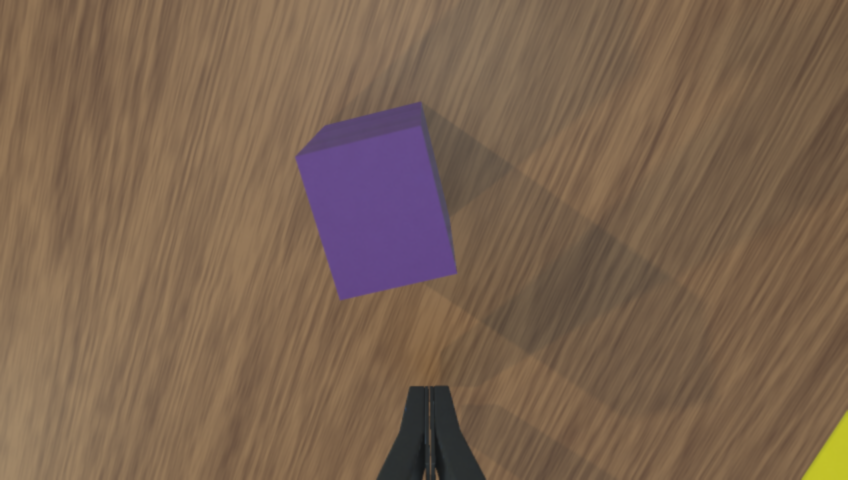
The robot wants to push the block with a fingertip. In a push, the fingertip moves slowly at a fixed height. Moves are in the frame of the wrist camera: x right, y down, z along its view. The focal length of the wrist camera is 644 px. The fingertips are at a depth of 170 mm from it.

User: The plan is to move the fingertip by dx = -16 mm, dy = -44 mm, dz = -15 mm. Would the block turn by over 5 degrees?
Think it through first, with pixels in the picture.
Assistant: The push goes from (429, 404) to (363, 235).
In the picture, it goes mostly up.
The center of mass is at (384, 192). Projected to the push's height, it's at (386, 180).
The push's line passes left of the center of mass.
Pushing up, left of the center of mass, turns it clockwise.
Answer: Yes
